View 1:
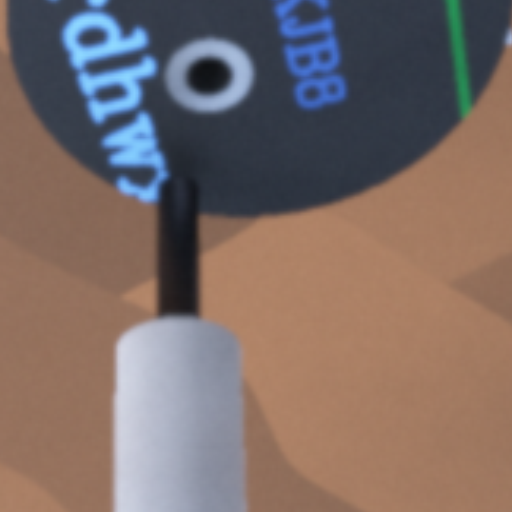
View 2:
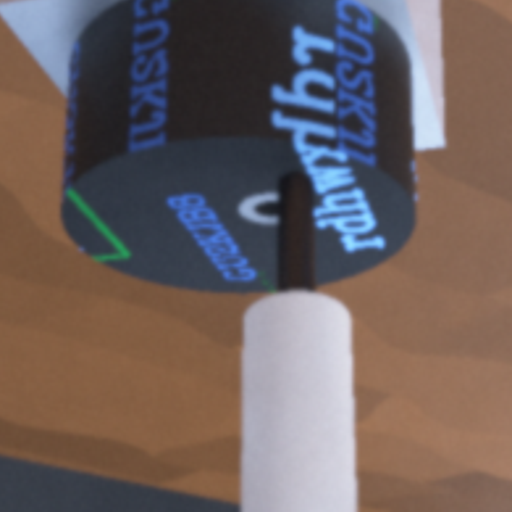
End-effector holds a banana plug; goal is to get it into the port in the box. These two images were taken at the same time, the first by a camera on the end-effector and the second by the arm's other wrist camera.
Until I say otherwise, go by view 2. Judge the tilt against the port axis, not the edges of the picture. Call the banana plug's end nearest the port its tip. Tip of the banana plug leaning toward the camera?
No
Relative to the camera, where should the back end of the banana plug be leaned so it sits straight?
Away from the camera
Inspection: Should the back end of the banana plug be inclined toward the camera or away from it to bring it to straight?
The back end should be inclined 11° away from the camera.
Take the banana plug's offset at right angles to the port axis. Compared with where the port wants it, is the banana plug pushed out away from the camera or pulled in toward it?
Pulled in
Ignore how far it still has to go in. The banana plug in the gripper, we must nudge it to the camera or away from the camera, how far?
Away from the camera, 10.7 mm.
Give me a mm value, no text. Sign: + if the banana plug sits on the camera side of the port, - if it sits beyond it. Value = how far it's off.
10.7
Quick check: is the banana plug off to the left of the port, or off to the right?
It's off to the right.
